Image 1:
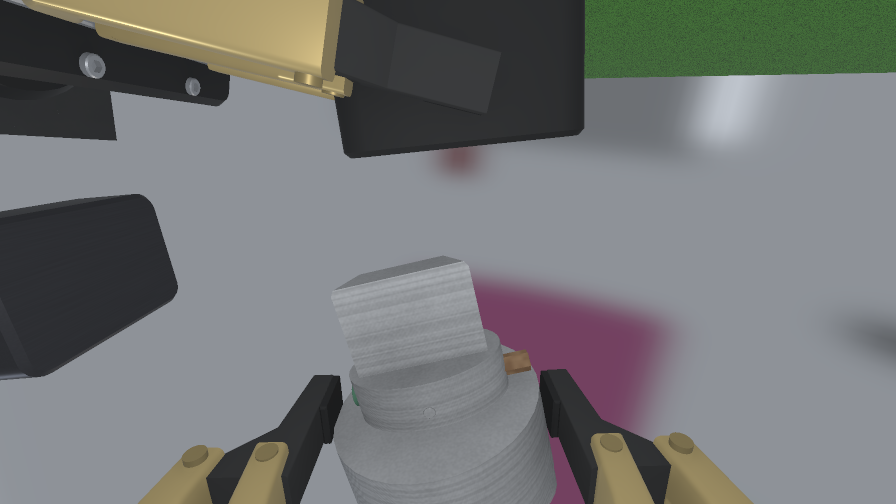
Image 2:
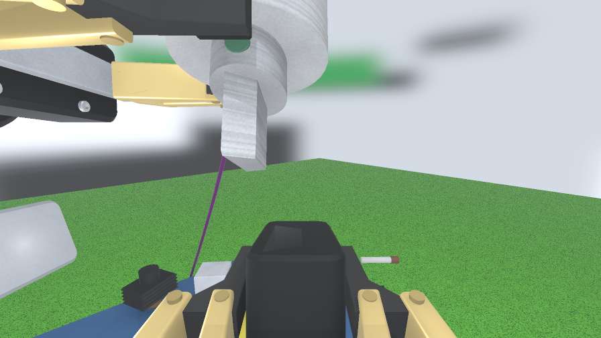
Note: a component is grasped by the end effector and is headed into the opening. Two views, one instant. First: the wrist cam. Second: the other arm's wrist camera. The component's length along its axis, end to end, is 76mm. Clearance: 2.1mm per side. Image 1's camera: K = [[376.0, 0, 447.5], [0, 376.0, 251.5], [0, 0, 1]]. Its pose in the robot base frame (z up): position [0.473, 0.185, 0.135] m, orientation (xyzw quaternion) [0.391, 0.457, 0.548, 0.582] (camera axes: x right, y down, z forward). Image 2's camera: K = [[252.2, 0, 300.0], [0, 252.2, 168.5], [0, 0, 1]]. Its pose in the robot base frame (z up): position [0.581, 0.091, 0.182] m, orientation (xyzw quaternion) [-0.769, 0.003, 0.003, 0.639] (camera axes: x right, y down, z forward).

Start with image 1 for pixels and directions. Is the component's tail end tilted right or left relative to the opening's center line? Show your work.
Tip at [399, 270]
50 mm back along its center line: [444, 427]
If it were straight, that would be at [422, 430]
The difference has a component of 22.2 px right
At about 3.43 px/mm, that's 22.2 / 3.43 = 6.5 mm
Its tail end leans asin(6.5 / 50) = 7° that way, so its tip points left
So: right
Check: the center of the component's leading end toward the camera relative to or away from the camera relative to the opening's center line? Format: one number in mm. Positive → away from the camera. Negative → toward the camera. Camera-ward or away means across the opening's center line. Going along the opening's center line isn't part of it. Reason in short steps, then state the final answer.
Image 1: tip at [399, 270], opening at [446, 147]
Image 2: tip at [248, 164], opening at [285, 236]
Let g be the gap along the axis, d the offset away from image 1's camera, and s the offset to the right in image 1
s ≈ -15.8 mm
In image 1 it looks 28.7 mm out along the axis: 1.0 g - 0.02 d = 28.7
In image 2 it looks -12.9 mm across the axis (right is positive): 0.99 d + 0.12 s = -12.9
Solving: g = 28.5 mm, d = -11.1 mm
So: -11.1
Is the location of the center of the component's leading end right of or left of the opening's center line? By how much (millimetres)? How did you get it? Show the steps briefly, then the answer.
Tip at [399, 270], opening at [446, 147]
Gap along the axis ≈ 28.4 mm
Pushed straight in, it lands at [382, 155]
Its miss has a component of 64.0 px left
Scale that way ≈ 4.04 px/mm
Offset = 64.0 / 4.04 = 15.8 mm
So: 15.8 mm left
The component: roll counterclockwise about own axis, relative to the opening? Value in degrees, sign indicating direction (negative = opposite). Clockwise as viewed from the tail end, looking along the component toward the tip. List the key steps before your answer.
Across its tip, its midline runs from [338, 284] to [461, 256]
Matched to the opening, that would run from [338, 284] to [461, 256]
So it's rolled about 0°
So: 0
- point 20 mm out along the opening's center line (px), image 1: [453, 222]
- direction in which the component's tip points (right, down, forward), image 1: [-0.23, -0.93, -0.28]
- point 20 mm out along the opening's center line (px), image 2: [285, 186]
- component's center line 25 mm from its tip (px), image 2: [250, 97]
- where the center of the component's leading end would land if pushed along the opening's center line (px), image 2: [248, 246]
